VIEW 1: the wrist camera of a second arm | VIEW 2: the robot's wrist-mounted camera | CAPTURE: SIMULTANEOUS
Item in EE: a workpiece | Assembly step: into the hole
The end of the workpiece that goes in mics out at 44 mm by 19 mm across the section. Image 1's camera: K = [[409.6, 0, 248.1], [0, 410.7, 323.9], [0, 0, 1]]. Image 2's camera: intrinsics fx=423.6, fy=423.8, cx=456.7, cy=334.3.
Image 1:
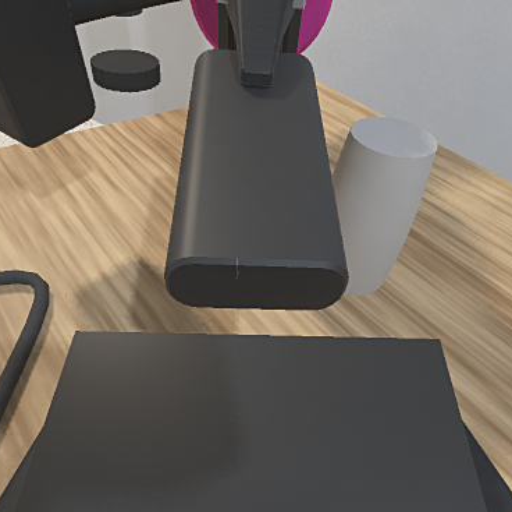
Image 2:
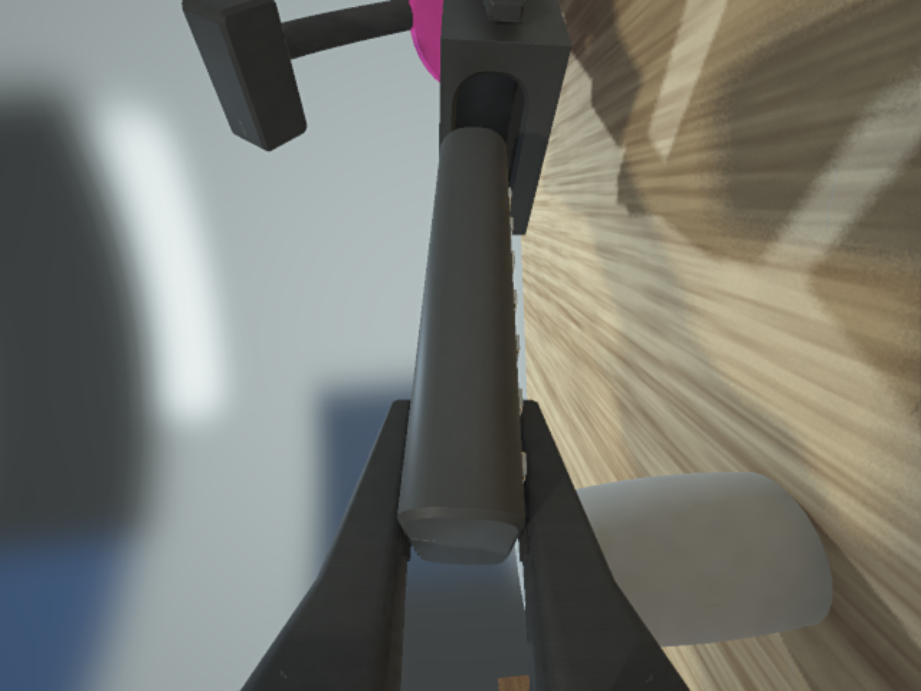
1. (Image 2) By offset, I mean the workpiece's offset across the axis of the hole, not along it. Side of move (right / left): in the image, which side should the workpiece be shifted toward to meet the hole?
Right
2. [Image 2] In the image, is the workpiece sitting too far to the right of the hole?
No
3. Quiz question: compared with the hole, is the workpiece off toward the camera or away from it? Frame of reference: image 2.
Away from it
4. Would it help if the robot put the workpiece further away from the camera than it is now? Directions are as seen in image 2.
No
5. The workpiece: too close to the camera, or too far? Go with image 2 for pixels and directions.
Too far
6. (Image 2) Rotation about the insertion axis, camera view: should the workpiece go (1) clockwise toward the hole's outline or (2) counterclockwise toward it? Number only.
1
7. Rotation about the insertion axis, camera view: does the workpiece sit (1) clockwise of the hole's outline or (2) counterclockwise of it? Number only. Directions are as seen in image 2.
2
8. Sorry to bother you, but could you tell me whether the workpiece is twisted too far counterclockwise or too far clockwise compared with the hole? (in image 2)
Counterclockwise
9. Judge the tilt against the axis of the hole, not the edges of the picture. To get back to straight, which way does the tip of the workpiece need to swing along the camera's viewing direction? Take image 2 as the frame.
Toward the camera
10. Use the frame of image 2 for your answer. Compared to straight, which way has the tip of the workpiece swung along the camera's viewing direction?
Away from the camera
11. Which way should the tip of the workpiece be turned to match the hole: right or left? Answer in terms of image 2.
Left
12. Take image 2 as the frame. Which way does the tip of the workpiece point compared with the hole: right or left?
Right
